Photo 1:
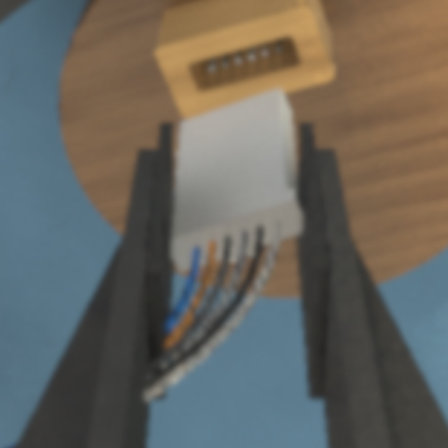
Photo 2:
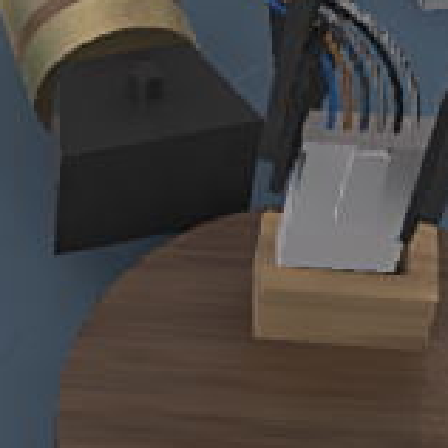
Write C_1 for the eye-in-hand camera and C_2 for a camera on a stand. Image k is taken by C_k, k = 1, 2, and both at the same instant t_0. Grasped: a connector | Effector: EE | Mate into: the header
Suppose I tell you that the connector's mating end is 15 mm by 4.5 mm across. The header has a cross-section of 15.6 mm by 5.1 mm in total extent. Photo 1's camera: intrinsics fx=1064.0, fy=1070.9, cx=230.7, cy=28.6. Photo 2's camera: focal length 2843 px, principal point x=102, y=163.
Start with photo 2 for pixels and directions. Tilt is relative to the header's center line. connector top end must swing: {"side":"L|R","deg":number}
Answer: {"side":"L","deg":2.9}

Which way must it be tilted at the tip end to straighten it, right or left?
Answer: right

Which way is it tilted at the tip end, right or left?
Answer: left

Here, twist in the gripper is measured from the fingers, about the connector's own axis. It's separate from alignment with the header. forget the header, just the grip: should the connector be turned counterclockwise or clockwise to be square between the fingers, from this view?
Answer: clockwise

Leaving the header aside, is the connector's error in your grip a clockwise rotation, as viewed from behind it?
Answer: No

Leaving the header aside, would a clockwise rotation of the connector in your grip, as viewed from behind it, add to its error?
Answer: No

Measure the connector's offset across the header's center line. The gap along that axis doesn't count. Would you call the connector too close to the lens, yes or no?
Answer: Yes

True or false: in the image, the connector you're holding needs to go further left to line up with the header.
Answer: False

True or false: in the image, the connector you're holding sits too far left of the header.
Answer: True

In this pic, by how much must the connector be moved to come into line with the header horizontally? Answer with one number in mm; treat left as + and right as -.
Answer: -1.8 mm

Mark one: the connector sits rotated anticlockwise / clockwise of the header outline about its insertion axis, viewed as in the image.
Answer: anticlockwise

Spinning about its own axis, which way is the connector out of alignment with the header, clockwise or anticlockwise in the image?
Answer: It's out anticlockwise.

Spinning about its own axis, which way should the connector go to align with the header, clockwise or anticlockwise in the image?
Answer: It should go clockwise.
